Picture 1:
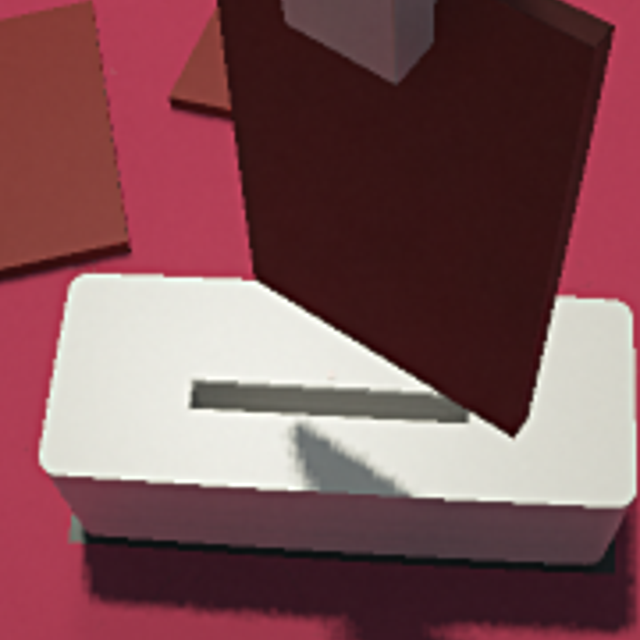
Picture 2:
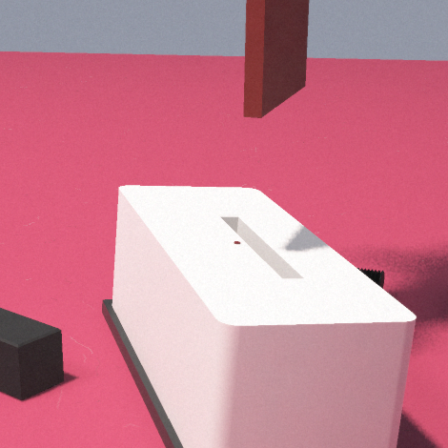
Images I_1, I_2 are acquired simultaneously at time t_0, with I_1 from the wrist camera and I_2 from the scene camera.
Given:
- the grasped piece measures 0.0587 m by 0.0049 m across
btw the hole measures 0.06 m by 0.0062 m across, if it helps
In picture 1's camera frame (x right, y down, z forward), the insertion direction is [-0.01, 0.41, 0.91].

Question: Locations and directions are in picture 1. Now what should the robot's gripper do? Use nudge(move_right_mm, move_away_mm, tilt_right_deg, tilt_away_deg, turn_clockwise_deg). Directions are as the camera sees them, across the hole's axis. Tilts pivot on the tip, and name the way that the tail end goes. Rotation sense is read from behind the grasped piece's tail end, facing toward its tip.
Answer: nudge(-12.0, 7.1, -1, -4, -32)
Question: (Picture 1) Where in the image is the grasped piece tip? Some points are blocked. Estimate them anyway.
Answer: (387, 348)
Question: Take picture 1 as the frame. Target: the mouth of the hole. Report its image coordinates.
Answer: (329, 401)
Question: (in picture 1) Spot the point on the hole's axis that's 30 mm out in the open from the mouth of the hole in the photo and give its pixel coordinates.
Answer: (323, 338)
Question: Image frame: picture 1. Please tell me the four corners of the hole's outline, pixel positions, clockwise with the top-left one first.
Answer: (193, 381), (469, 396), (468, 422), (189, 407)
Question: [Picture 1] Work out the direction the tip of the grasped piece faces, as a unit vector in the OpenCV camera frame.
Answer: [-0.01, 0.48, 0.88]
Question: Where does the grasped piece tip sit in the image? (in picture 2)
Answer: (277, 100)
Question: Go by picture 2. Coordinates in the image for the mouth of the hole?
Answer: (258, 243)
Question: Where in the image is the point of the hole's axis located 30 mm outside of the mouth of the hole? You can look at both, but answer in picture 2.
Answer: (269, 139)
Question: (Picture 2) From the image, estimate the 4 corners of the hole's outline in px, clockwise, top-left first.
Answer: (219, 214), (238, 215), (306, 277), (283, 277)
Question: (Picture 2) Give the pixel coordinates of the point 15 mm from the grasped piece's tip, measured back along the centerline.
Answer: (279, 47)
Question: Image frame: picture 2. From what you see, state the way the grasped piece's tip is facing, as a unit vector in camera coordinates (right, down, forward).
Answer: [-0.02, 0.95, 0.31]
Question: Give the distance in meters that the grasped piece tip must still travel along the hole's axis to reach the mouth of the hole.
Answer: 0.0389 m
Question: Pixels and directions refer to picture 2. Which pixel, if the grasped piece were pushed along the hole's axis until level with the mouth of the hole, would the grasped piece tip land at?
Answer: (263, 230)
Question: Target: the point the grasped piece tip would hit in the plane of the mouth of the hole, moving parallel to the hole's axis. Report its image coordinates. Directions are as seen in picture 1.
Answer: (386, 429)
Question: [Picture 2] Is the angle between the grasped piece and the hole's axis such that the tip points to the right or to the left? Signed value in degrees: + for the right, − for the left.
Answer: +4
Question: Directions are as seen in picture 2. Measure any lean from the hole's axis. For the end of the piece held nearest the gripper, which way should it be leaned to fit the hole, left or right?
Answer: right
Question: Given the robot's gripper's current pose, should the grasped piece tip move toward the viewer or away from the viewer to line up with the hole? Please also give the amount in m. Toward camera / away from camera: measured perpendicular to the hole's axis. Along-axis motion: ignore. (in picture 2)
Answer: 0.0139 m toward
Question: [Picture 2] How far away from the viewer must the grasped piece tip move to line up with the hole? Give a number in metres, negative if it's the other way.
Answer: -0.0139
